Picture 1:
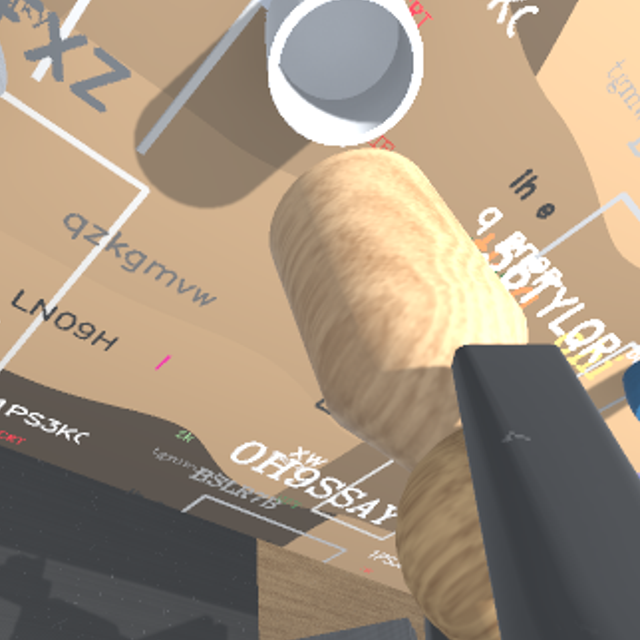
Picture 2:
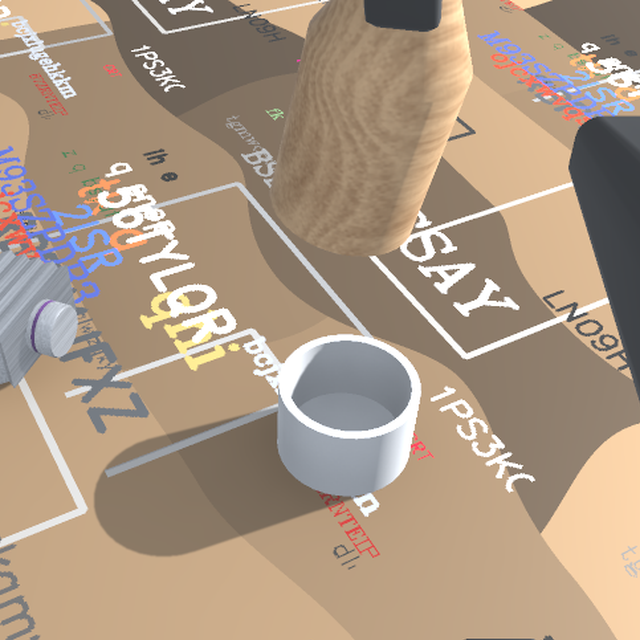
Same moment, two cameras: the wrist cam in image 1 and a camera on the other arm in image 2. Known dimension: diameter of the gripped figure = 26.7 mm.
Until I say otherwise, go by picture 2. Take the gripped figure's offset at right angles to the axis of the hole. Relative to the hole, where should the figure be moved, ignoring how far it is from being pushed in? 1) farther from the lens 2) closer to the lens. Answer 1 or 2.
1
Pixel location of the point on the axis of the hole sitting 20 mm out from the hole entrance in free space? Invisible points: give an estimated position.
[357, 317]
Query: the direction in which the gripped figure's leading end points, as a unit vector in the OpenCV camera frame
[-0.23, 0.62, 0.75]
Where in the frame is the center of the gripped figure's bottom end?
[341, 207]
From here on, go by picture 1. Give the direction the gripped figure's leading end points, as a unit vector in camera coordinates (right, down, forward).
[-0.26, -0.72, 0.65]
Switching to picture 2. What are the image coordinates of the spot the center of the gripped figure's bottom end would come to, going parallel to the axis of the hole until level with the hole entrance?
[326, 389]
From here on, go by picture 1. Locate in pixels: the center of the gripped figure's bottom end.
[351, 227]
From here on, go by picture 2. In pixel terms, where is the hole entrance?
[350, 383]
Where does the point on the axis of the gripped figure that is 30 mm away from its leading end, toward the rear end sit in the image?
[388, 58]
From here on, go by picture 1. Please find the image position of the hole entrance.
[346, 72]
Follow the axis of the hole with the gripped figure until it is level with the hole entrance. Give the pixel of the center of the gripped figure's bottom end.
[324, 89]
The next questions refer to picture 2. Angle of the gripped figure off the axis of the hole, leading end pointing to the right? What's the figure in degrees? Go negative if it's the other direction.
-10
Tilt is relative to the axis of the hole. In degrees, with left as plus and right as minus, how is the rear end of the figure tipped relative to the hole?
-10°
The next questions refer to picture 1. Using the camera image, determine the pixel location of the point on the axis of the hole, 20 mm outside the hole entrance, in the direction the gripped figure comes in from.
[358, 120]
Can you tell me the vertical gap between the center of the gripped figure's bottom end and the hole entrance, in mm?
48 mm
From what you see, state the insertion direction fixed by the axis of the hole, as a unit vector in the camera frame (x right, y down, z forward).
[-0.08, -0.74, 0.66]
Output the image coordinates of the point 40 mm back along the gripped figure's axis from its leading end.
[454, 422]
